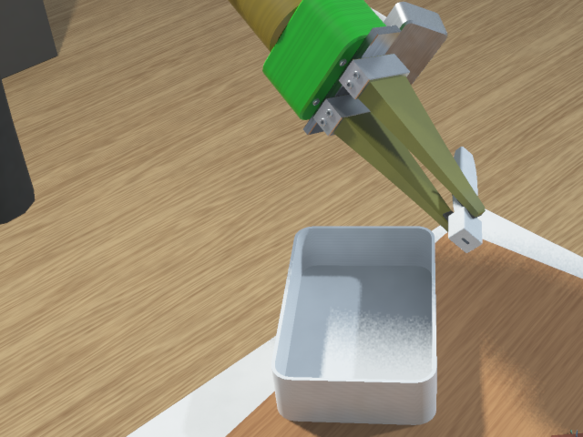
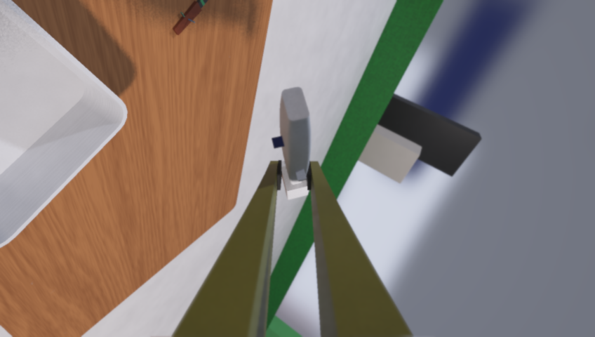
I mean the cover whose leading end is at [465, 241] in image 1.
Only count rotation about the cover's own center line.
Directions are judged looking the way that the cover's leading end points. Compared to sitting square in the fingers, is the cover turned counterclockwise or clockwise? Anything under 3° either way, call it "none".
counterclockwise
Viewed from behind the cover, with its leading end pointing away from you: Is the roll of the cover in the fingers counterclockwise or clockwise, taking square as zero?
counterclockwise
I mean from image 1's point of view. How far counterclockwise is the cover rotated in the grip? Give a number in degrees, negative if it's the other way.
-14
